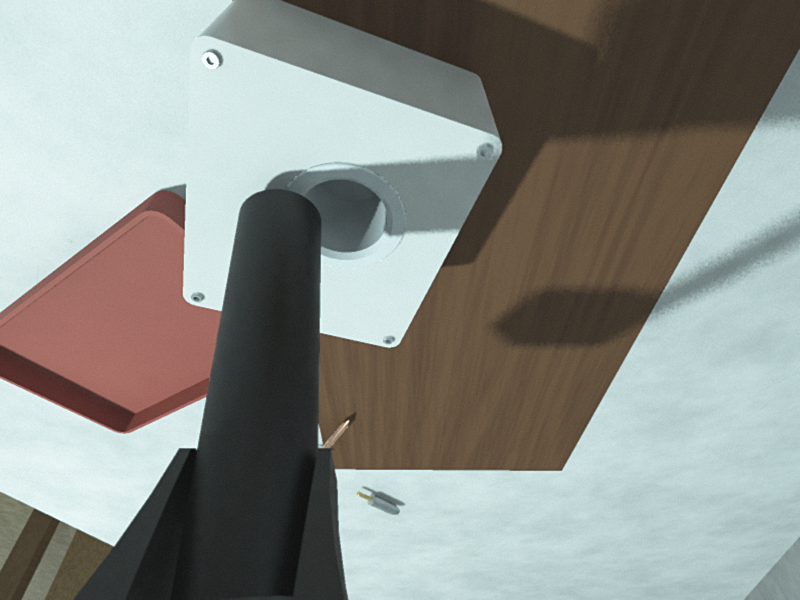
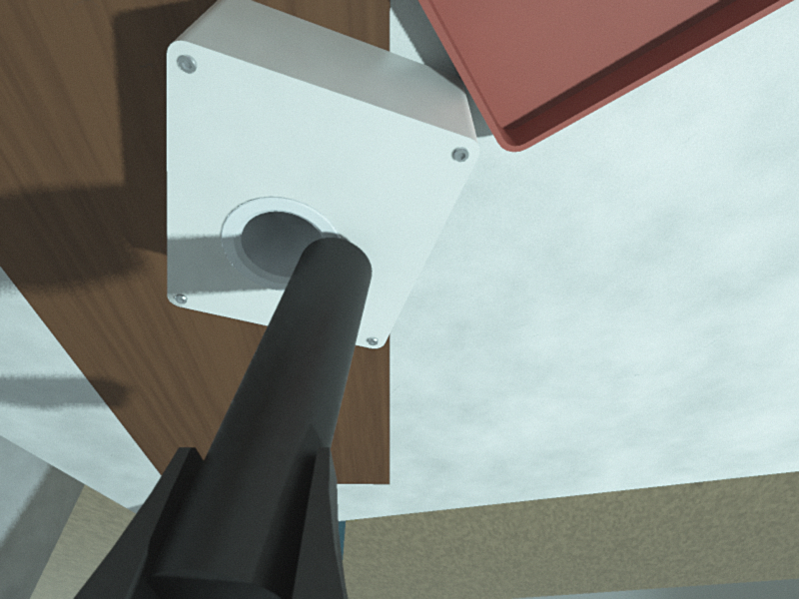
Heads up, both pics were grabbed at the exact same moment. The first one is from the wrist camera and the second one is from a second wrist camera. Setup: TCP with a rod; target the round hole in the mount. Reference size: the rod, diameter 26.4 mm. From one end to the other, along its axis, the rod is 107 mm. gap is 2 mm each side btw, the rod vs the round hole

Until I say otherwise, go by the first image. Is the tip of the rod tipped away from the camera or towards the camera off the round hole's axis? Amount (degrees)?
Towards, 5°
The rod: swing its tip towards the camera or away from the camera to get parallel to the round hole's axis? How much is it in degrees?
Away, 5°
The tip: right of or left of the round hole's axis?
Left
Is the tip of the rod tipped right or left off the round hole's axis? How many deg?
Left, 7°
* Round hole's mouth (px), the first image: (342, 221)
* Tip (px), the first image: (280, 221)
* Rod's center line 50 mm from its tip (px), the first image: (268, 350)
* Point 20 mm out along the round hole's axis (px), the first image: (337, 259)
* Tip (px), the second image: (335, 269)
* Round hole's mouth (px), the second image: (282, 249)
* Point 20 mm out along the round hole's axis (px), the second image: (272, 287)
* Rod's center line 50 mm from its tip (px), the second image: (300, 371)
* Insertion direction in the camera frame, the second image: [0.00, -0.70, 0.71]
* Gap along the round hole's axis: 6 mm
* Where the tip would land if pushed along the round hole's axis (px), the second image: (337, 258)
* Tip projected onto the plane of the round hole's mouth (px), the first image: (283, 211)
